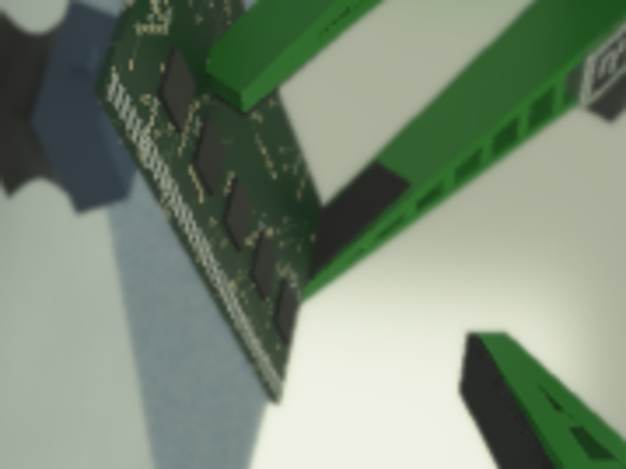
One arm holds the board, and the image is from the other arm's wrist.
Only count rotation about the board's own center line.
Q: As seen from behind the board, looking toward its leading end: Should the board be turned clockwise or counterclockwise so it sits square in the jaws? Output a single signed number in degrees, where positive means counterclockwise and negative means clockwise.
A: 10
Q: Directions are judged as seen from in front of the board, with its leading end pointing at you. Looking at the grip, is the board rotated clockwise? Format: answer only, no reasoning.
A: no
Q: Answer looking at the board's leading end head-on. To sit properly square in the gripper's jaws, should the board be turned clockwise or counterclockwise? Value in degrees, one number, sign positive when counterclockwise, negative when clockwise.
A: -10
